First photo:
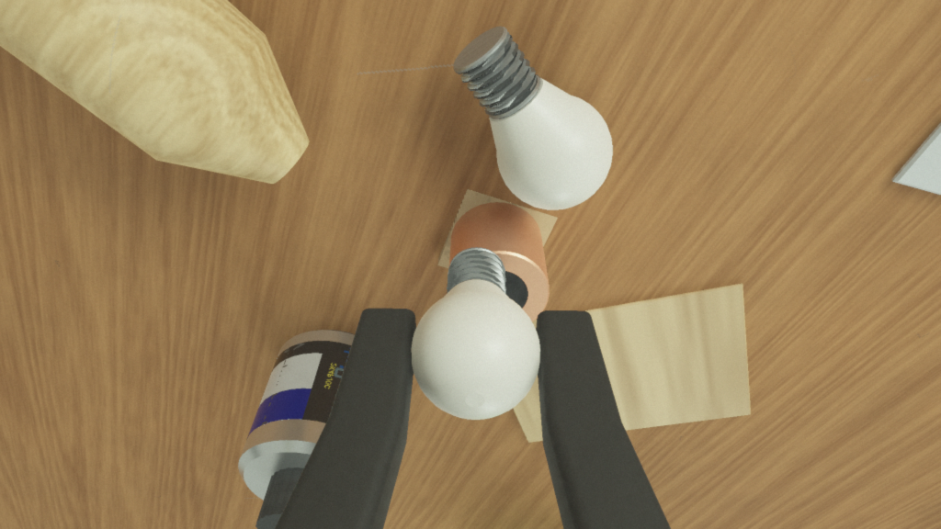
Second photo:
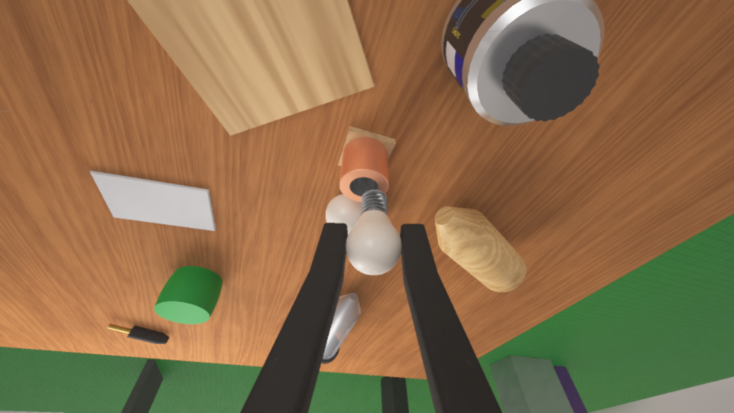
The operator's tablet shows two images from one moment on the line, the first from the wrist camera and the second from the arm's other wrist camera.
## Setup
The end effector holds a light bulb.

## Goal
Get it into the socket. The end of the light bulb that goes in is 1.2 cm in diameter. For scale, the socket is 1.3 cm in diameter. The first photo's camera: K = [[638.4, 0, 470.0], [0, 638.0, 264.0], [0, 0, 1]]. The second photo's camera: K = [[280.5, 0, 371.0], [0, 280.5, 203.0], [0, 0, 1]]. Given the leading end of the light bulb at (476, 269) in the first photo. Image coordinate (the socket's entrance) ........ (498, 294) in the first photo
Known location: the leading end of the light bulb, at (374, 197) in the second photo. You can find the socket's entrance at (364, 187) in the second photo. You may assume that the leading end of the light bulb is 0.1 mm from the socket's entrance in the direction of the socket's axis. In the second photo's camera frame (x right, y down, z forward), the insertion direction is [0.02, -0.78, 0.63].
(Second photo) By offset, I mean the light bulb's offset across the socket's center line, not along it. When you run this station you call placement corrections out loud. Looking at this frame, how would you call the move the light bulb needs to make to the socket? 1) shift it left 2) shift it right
1
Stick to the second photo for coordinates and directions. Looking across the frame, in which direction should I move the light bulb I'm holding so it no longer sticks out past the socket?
To the left.
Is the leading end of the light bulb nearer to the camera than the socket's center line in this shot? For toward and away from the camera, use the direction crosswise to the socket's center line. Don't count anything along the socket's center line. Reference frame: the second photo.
No
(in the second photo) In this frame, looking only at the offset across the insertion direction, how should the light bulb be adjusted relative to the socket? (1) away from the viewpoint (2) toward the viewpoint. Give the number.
2
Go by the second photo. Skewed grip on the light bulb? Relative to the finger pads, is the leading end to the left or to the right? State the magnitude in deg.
0°
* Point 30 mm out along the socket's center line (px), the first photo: (501, 397)
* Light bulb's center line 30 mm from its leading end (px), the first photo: (475, 369)
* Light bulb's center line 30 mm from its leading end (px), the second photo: (373, 255)
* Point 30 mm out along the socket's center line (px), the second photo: (361, 246)
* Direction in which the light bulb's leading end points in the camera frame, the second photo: [0.02, -0.78, 0.63]
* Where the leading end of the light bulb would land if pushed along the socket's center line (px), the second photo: (374, 197)
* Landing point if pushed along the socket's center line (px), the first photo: (476, 269)
